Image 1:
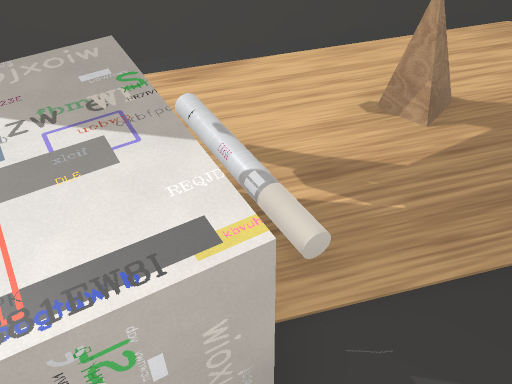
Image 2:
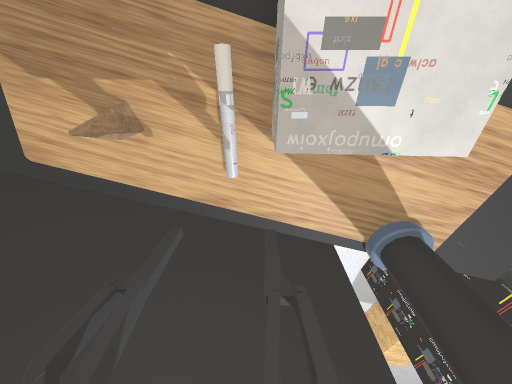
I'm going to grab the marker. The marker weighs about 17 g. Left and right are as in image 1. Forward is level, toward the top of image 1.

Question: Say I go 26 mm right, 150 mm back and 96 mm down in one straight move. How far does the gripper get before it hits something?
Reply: About 81 mm
